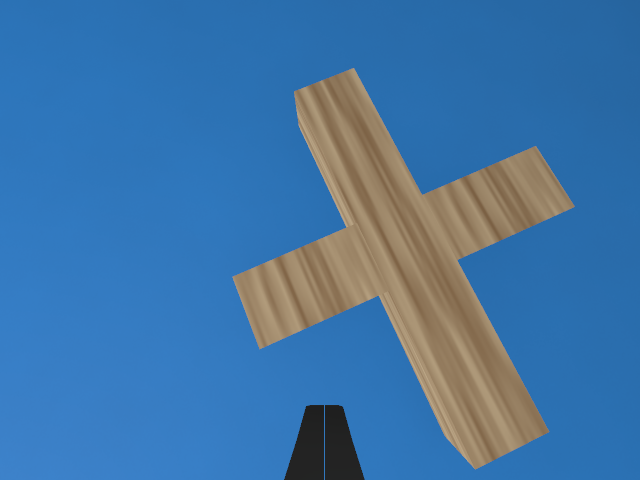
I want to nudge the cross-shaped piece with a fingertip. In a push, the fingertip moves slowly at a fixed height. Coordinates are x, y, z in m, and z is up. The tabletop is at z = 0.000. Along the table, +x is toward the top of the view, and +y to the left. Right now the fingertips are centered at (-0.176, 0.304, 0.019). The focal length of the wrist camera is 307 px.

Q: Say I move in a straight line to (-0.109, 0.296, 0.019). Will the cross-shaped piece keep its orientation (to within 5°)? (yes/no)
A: no
